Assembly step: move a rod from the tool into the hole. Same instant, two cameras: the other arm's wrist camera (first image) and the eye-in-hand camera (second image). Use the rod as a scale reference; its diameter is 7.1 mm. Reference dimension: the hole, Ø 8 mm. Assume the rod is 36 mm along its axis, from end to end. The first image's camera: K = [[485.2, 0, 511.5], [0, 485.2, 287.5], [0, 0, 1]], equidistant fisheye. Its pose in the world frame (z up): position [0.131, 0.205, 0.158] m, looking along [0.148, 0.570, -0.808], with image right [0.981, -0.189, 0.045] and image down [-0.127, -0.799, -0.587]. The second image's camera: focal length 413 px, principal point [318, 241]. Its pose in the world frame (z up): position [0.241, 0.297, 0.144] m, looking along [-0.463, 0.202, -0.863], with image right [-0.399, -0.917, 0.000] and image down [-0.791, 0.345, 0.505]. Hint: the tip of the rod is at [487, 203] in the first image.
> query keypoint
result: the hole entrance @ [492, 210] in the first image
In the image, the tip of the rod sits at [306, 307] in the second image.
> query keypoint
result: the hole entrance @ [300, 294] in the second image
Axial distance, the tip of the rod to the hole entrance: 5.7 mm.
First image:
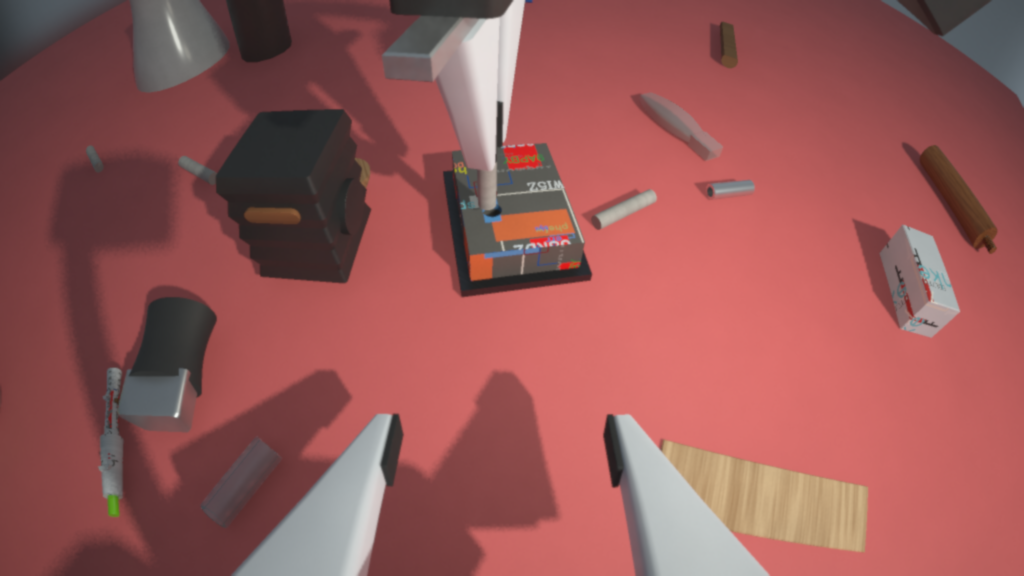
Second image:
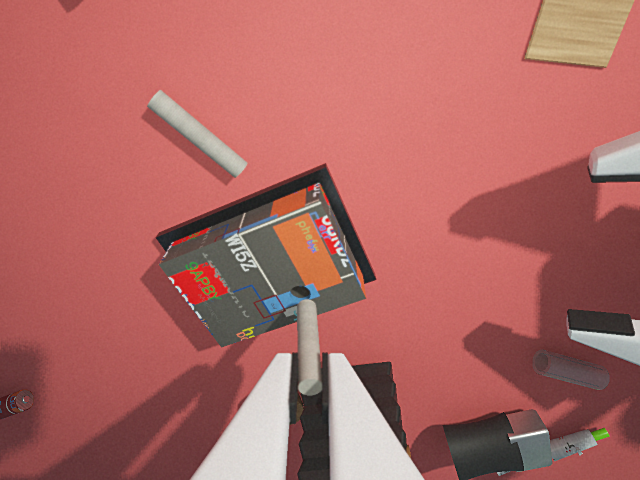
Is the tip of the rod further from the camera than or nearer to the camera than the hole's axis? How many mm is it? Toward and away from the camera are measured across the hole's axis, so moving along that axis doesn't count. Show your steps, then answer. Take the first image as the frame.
The first image: tip at [487, 203], hole at [492, 210]
The second image: tip at [306, 307], hole at [300, 294]
Let g be the gap along the axis, d the offset away from the first image's camera, and s the offset to the right in the first image
s ≈ -2.1 mm
In the first image it looks 2.6 mm out along the axis: 0.71 g + 0.71 d + 0.01 s = 2.6
In the second image it looks 2.6 mm across the axis (right is positive): -0.95 d - 0.31 s = 2.6
Solving: g = 5.7 mm, d = -2.1 mm
Answer: 2.1 mm nearer

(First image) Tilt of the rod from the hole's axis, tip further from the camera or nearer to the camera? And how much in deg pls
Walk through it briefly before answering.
If it were straight, the rod would be seen about 46° from end-on
It's seen about 43° from end-on
Its rear end leans 46 - 43 = 3° nearer to the camera, so its tip points further from the camera
Answer: 3° further

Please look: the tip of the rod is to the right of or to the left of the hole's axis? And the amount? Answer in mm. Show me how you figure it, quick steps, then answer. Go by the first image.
Tip at [487, 203], hole at [492, 210]
Gap along the axis ≈ 5.7 mm
Pushed straight in, it lands at [486, 213]
Its miss has a component of 5.2 px to the left
Scale that way ≈ 2.5 px/mm
Offset = 5.2 / 2.5 = 2.1 mm
Answer: 2.1 mm left
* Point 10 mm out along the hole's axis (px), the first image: [492, 192]
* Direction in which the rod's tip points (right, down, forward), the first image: [-0.03, 0.54, 0.84]
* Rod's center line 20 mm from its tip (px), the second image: [308, 346]
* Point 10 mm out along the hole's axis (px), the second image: [299, 311]
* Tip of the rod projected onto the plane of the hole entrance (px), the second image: [306, 297]
